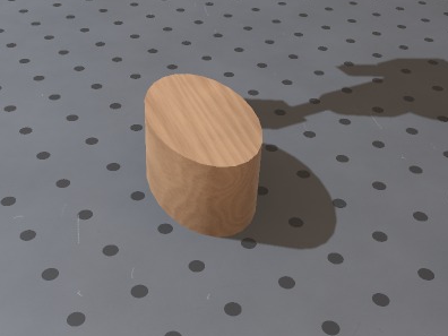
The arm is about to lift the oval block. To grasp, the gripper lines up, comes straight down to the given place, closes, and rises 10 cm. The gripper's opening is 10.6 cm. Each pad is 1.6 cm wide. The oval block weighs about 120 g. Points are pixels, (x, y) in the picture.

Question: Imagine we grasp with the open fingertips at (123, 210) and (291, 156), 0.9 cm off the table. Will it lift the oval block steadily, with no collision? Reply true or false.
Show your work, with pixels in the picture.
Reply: Way in: clear.
The fingers overlap it by 3.6 cm from their tips.
Width at the pads: 5.7 cm
Once gripped, the pads press on it about 5° from head-on.
Weight: about 120 g
Center of mass: (200, 149), 1.3 cm horizontally from the middle of where it's gripped
The pads can hold that.
Answer: true
